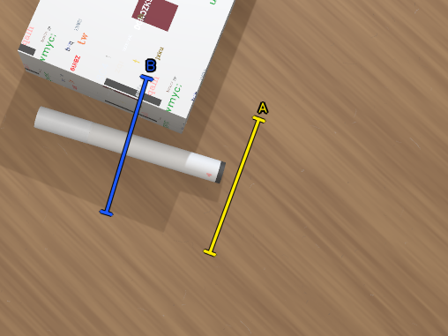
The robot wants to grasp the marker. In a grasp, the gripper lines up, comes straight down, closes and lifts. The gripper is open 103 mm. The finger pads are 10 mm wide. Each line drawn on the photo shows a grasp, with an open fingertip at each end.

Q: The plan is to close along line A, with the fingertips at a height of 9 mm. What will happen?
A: The fingers miss it, and close on air.
